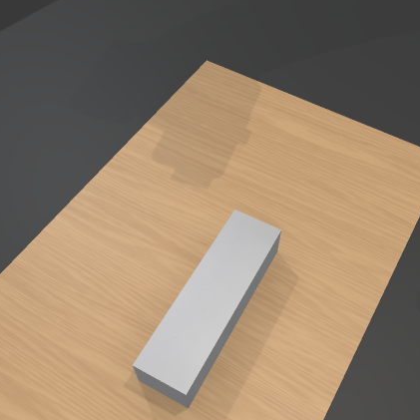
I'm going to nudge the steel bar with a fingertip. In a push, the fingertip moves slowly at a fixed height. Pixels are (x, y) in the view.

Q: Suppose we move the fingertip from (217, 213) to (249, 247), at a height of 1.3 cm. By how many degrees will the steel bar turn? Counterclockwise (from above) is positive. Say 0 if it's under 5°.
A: -19
